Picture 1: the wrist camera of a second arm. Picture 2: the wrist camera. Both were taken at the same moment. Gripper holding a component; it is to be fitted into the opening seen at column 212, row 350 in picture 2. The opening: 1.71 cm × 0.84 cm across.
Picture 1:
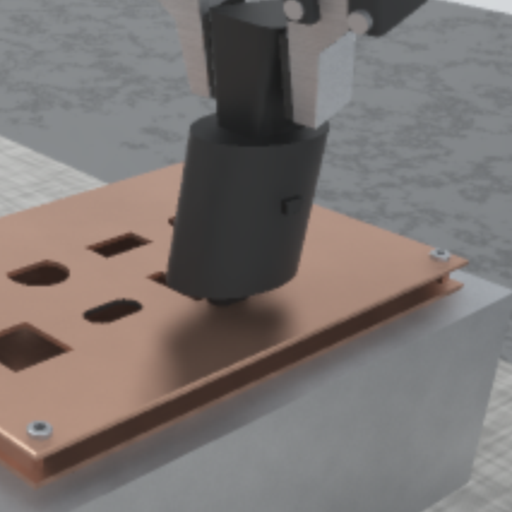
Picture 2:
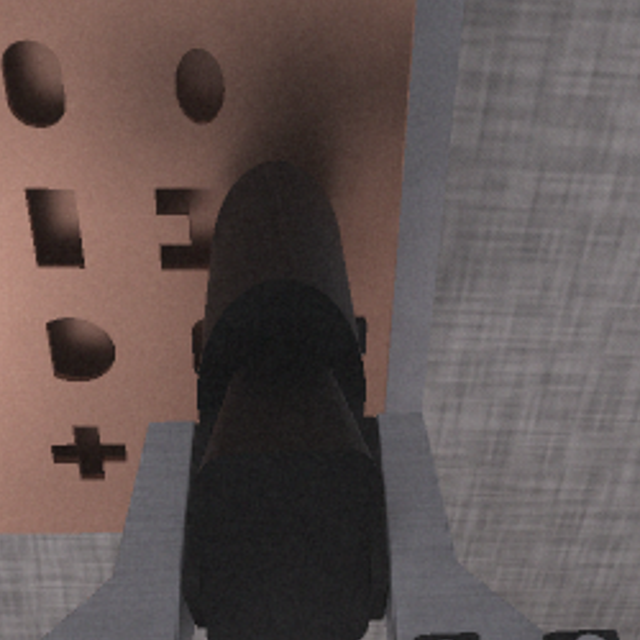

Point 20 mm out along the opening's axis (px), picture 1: (117, 235)
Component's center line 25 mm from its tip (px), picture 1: (245, 204)
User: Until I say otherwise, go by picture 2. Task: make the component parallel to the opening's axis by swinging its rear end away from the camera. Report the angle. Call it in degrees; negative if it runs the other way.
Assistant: 3
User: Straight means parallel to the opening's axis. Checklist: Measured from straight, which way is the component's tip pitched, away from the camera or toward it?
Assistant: The tip is pitched 3° away from the camera.
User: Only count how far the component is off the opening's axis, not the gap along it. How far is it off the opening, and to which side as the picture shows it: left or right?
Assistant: 10 mm to the right
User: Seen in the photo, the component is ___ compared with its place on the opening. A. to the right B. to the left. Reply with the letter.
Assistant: A
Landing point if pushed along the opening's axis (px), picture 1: (227, 299)
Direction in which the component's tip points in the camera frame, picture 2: [-0.08, -0.41, 0.91]
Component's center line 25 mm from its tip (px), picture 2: (279, 320)
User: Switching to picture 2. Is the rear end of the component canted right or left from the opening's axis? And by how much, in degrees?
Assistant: 2° right
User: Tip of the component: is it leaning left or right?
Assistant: Left.
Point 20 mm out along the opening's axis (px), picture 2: (202, 422)
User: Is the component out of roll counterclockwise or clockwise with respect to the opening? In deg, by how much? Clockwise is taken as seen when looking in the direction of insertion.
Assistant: 0°
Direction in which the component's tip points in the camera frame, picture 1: [-0.07, 0.87, 0.49]
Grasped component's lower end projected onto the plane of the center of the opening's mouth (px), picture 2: (276, 241)
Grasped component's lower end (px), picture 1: (227, 297)
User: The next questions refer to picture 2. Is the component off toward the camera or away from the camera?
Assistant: toward the camera
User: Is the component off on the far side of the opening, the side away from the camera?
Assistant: No
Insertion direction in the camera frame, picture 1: [0.00, 0.87, 0.49]
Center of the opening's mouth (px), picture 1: (112, 311)
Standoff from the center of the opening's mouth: 1 mm
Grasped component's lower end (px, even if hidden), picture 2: (276, 242)
